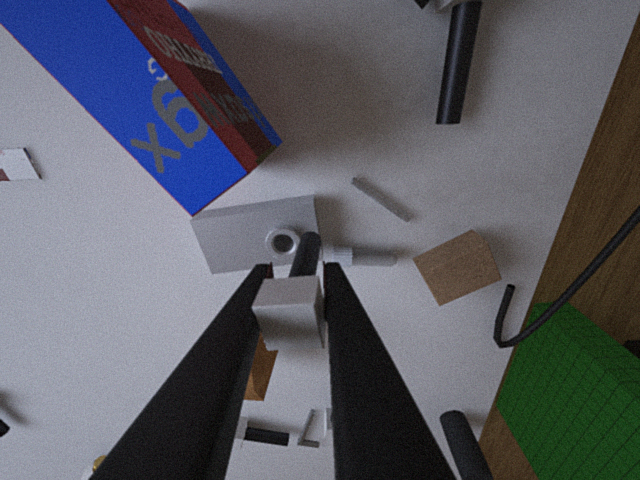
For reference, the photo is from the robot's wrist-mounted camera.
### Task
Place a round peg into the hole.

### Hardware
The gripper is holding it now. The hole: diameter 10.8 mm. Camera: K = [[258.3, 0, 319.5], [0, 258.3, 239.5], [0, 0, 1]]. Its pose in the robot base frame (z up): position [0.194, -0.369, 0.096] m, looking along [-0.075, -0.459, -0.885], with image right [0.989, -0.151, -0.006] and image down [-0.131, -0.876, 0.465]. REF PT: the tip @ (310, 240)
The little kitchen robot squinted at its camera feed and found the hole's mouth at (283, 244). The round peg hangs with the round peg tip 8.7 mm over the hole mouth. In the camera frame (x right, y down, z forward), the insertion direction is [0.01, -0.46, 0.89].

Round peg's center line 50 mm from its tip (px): (292, 316)
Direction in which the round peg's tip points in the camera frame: [0.09, -0.47, 0.88]
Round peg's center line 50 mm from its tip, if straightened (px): (305, 315)
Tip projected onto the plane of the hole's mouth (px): (311, 232)

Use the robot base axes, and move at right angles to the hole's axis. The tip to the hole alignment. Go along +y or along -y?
-y

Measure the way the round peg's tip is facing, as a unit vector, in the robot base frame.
[0.08, 0.00, -1.00]

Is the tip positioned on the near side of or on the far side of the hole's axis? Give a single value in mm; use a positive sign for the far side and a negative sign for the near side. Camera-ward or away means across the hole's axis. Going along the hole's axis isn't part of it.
-10

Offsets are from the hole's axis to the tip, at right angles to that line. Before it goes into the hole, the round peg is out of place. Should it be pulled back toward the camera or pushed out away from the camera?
Pushed out

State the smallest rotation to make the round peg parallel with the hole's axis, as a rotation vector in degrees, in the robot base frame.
[0, 5, 0]

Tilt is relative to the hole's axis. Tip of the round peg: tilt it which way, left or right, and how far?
4° to the left

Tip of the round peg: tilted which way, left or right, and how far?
4° to the right

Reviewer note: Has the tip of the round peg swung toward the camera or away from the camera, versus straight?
The tip has swung 2° toward the camera.

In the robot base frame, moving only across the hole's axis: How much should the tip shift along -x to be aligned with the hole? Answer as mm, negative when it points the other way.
16

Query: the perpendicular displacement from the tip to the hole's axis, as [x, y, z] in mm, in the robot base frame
[-15.8, -4.6, 0.0]
